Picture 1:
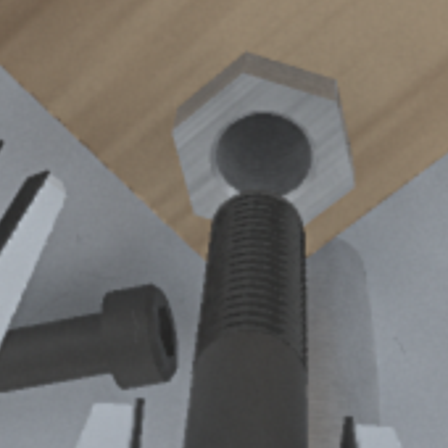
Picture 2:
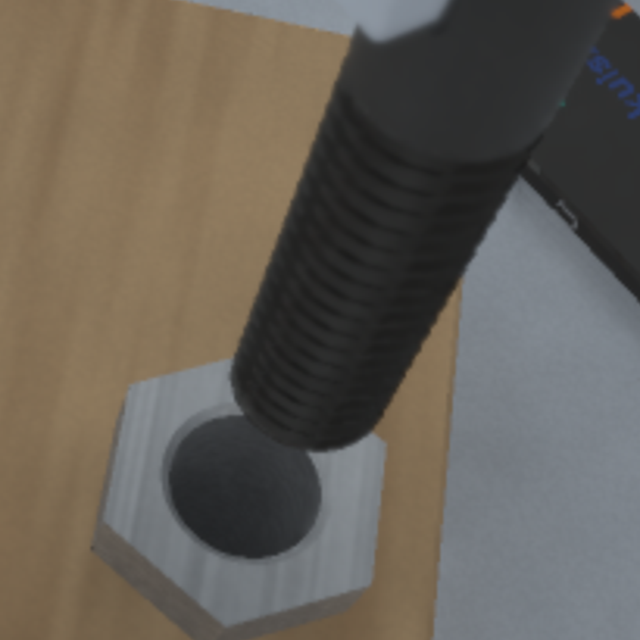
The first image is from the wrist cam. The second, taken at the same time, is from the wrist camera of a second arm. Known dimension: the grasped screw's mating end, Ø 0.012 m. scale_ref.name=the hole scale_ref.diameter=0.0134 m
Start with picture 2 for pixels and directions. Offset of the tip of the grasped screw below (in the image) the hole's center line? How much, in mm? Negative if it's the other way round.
0.0
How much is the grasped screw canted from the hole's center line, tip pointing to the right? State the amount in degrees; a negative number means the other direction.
2
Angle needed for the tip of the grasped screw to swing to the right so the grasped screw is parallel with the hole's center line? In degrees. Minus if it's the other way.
-2
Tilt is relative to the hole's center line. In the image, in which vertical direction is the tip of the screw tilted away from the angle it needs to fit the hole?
Down
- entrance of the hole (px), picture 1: [263, 159]
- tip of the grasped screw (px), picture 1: [257, 230]
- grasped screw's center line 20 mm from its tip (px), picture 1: [253, 309]
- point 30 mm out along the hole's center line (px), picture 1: [254, 275]
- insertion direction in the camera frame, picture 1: [0.06, -0.42, 0.91]
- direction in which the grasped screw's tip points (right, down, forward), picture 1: [0.04, -0.35, 0.94]
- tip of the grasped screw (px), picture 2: [307, 385]
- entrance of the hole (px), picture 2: [247, 481]
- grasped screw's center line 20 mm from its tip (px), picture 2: [378, 232]
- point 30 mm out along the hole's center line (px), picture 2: [348, 320]
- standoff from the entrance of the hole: 19.5 mm
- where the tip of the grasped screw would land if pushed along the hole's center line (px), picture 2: [247, 481]
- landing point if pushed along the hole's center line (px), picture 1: [263, 159]
